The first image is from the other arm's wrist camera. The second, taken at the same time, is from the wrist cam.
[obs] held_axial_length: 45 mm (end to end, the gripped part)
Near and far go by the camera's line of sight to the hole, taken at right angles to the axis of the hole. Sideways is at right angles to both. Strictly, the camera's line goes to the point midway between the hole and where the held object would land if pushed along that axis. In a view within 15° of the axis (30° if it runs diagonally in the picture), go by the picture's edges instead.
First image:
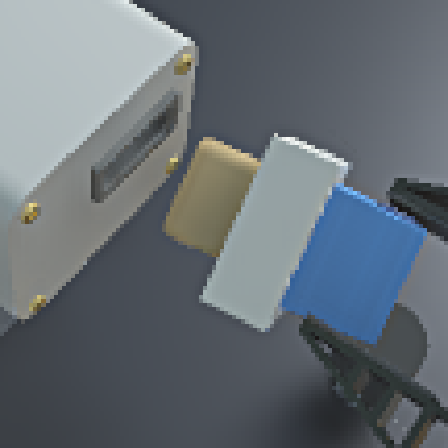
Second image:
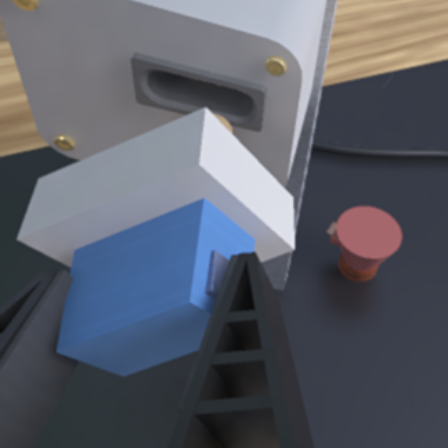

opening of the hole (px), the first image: [139, 148]
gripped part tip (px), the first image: [184, 184]
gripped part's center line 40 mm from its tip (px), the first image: [376, 274]
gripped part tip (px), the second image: [183, 138]
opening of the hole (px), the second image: [200, 97]
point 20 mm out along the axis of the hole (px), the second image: [169, 161]
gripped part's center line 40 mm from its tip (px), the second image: [158, 313]
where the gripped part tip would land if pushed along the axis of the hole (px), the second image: [200, 104]
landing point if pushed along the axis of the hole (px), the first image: [139, 153]
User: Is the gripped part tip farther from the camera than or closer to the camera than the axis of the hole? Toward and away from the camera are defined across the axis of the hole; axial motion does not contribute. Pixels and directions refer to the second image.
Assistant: farther
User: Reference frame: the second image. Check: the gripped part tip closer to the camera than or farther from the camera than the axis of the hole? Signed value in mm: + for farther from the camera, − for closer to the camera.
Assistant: 2
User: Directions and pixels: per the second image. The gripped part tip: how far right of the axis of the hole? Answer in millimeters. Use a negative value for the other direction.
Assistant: 1
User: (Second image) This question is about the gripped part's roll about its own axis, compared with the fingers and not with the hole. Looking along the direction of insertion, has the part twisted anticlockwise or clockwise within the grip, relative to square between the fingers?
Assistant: anticlockwise
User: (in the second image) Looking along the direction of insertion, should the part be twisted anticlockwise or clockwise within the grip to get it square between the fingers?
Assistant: clockwise
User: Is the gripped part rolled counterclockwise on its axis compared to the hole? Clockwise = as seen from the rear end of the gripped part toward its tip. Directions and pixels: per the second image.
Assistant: yes
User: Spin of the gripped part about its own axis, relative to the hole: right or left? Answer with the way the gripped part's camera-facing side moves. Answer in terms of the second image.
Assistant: left
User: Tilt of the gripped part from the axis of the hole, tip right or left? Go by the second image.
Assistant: left
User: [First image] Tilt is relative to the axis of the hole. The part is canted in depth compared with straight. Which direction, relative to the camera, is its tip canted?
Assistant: Toward the camera
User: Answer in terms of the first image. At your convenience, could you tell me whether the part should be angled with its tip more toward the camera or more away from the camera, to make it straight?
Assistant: Away
